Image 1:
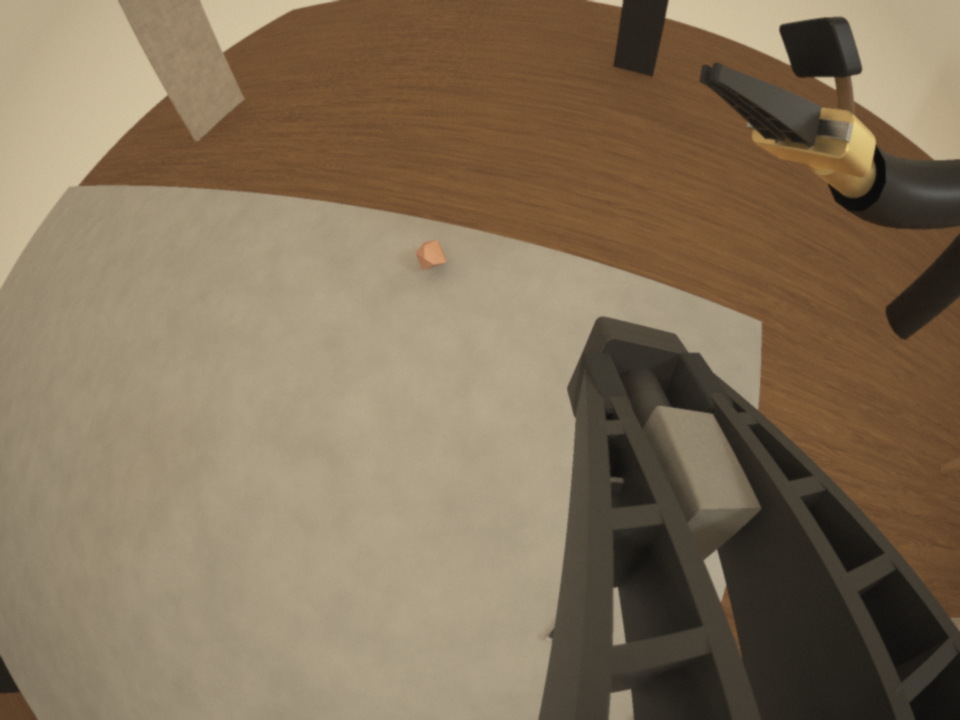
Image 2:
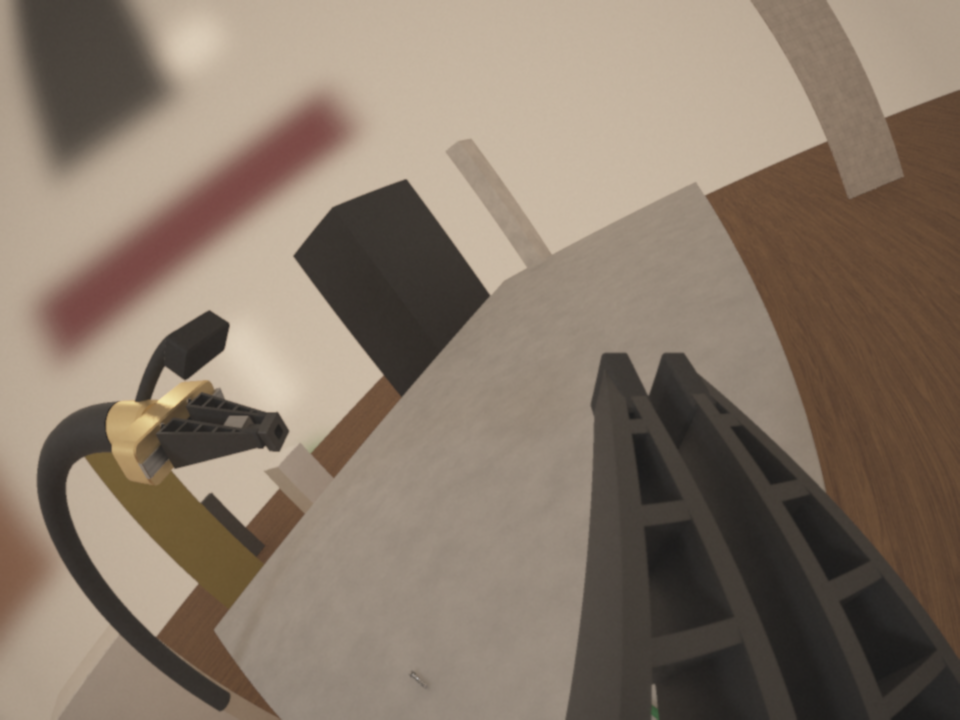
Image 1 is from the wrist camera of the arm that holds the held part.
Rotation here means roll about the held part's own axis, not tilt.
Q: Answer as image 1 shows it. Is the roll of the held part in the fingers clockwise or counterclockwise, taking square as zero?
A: clockwise
